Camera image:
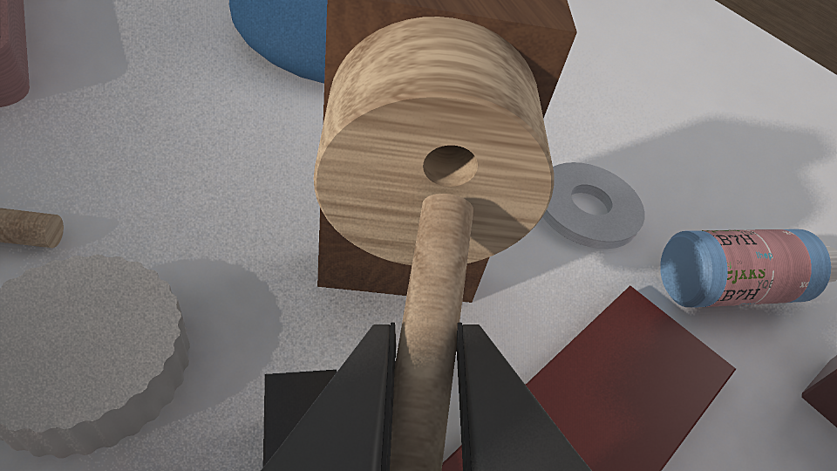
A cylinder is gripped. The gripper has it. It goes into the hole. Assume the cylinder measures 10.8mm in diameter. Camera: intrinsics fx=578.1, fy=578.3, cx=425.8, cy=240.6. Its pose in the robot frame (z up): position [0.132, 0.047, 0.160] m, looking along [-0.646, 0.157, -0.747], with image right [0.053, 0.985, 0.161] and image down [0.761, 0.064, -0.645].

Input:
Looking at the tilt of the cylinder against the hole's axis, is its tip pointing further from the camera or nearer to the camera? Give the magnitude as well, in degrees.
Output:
nearer, 13°
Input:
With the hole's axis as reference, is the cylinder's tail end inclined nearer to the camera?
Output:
no
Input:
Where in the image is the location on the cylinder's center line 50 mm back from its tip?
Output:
(410,459)
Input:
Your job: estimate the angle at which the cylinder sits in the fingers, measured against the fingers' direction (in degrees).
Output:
26°
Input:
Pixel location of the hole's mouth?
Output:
(450,166)
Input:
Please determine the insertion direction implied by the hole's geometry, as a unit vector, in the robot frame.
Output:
[-1.00, 0.06, 0.00]
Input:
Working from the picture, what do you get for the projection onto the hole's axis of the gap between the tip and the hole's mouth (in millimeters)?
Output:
3.0 mm
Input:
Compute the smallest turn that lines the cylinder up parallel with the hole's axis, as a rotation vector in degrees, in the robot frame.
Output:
[-1, -15, 5]
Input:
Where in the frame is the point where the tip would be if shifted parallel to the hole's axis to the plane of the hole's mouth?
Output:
(447,197)
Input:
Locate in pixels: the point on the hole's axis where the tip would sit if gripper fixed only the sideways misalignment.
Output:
(450,176)
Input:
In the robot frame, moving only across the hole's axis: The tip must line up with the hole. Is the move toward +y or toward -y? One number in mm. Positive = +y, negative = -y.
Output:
-1.1
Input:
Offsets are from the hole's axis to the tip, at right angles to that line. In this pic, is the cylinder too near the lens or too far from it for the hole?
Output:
Too far
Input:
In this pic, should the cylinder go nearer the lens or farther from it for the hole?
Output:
Nearer
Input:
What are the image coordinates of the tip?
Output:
(447,207)
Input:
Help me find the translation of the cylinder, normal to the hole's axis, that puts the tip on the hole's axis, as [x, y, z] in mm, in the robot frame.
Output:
[-0.1, -1.1, 8.6]
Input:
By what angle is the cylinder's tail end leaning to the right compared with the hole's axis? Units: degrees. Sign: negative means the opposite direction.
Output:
-8
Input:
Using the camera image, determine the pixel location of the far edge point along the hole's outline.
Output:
(450,186)
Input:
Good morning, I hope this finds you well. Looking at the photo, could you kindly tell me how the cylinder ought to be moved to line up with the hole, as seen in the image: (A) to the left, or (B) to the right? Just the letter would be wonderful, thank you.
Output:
B
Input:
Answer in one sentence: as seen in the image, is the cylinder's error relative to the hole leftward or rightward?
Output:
Its error is leftward.
